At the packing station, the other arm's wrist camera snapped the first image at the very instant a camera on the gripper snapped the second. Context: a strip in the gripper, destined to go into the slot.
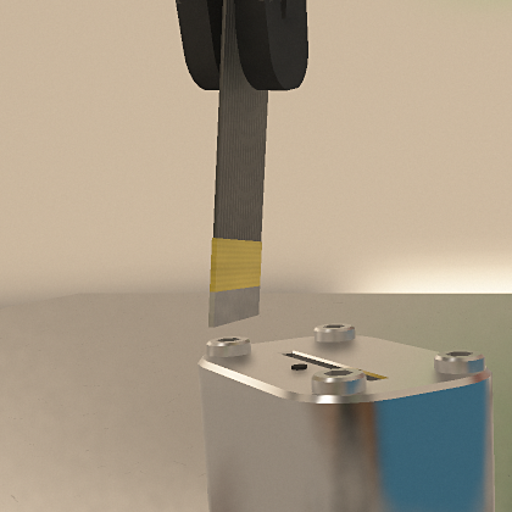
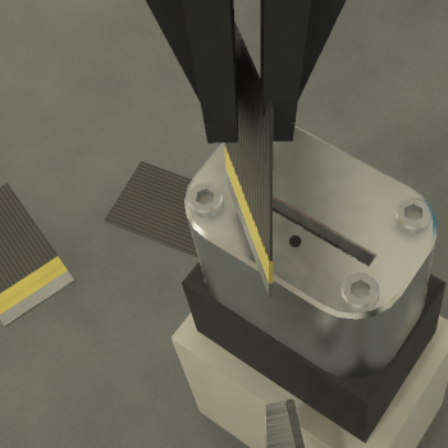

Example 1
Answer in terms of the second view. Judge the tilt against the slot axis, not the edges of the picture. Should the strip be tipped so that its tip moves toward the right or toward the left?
Its tip should move toward the right.
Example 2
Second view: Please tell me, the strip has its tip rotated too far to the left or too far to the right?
Too far to the left.
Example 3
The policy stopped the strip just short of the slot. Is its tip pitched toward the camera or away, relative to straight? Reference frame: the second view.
Its tip is pitched toward the camera.
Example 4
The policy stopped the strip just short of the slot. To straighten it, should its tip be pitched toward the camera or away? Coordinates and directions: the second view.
Its tip should be pitched away from the camera.
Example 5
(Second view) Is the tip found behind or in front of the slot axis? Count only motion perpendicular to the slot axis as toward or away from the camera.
In front
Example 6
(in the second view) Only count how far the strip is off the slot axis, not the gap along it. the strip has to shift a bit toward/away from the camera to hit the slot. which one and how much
away, 4.6 mm
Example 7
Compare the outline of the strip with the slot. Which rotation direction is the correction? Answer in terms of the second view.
Counterclockwise
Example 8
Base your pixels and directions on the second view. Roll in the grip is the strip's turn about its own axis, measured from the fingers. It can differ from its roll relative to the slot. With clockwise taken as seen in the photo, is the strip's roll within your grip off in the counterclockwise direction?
Yes
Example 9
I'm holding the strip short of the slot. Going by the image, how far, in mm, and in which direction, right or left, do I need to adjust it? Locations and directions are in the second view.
10.2 mm, right
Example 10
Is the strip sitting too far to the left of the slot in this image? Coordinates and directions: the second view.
Yes
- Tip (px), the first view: [235, 320]
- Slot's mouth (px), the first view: [328, 364]
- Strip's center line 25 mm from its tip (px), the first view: [245, 116]
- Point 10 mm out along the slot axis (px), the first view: [324, 286]
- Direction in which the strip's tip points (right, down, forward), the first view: [-0.06, 0.99, 0.10]
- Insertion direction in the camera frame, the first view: [0.03, 0.98, 0.18]
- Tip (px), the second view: [248, 236]
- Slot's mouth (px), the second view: [308, 223]
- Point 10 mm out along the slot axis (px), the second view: [307, 193]
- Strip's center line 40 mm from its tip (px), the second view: [243, 60]
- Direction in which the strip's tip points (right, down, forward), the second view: [0.01, 0.66, 0.75]
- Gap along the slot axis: 6.3 mm
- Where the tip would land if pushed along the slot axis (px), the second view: [251, 254]
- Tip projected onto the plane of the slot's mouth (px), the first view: [239, 369]
